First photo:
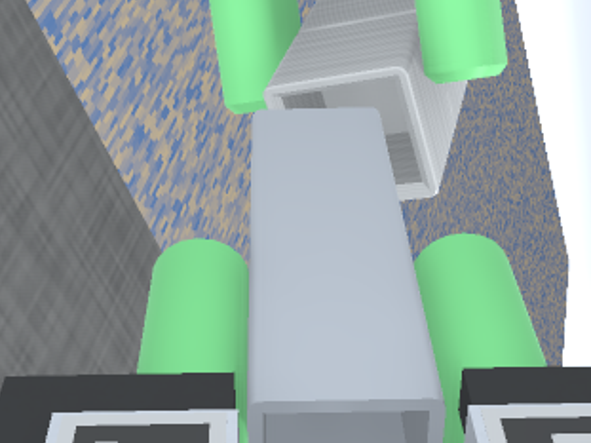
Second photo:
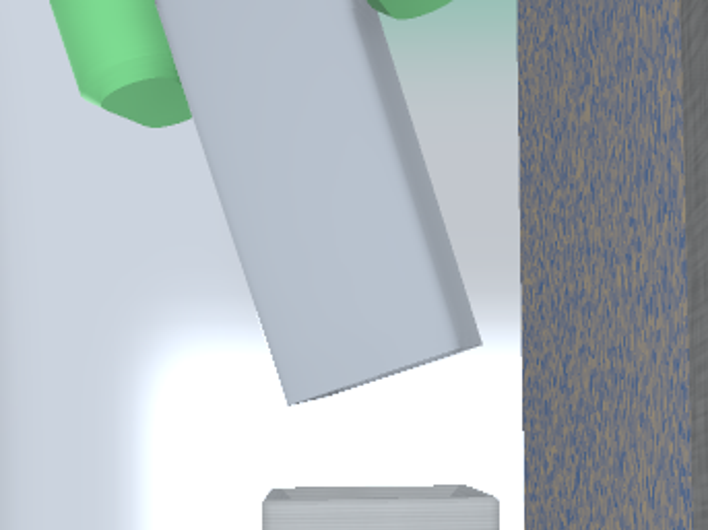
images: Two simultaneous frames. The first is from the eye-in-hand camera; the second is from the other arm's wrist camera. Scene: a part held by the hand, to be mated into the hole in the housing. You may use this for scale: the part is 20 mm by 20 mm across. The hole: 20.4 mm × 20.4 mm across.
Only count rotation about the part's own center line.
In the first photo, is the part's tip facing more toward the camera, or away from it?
Away
